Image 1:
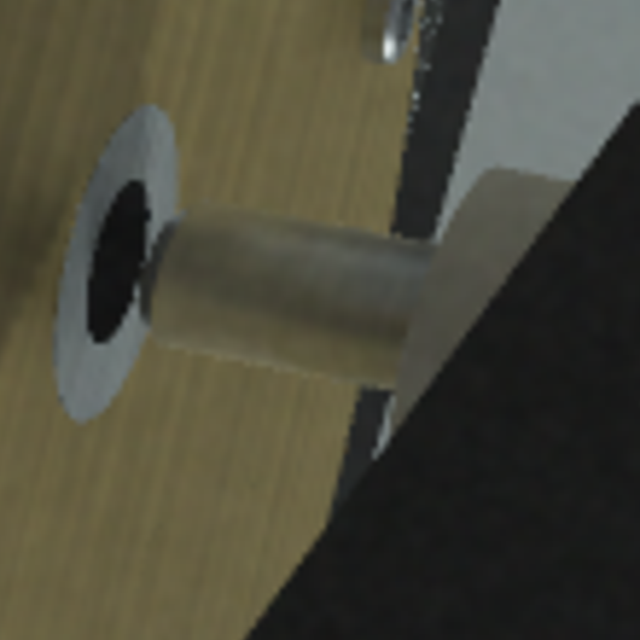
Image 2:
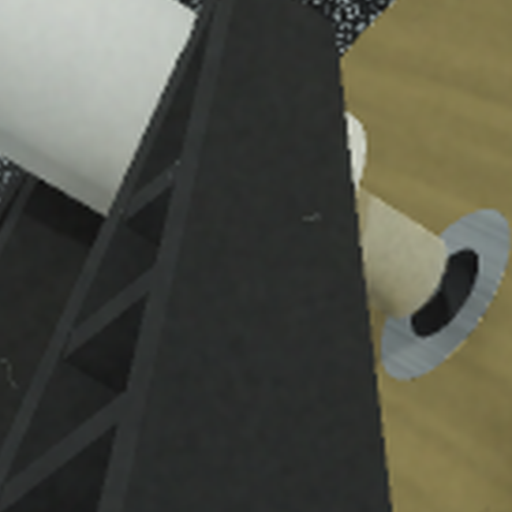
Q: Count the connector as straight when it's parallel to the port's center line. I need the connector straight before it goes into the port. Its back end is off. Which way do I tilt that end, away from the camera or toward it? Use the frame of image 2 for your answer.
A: Away from the camera.

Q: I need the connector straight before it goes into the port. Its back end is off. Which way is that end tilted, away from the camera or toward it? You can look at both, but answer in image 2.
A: Toward the camera.
